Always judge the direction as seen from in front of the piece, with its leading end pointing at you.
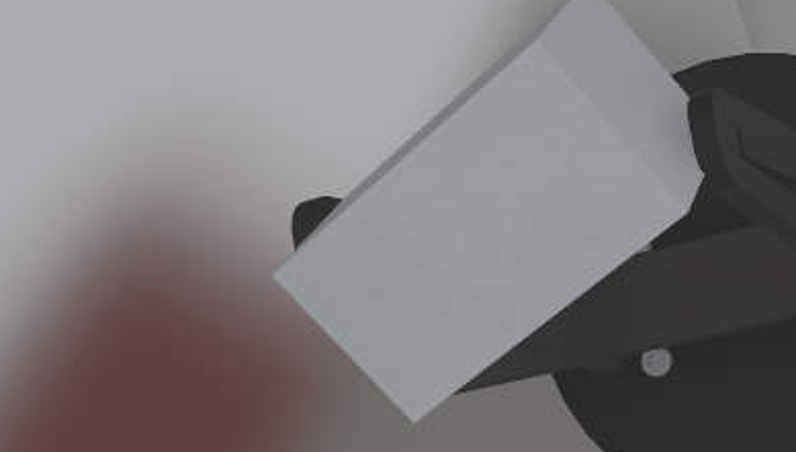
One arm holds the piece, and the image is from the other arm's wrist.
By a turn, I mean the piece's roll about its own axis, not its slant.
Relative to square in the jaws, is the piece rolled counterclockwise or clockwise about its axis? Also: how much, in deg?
Counterclockwise, 23°
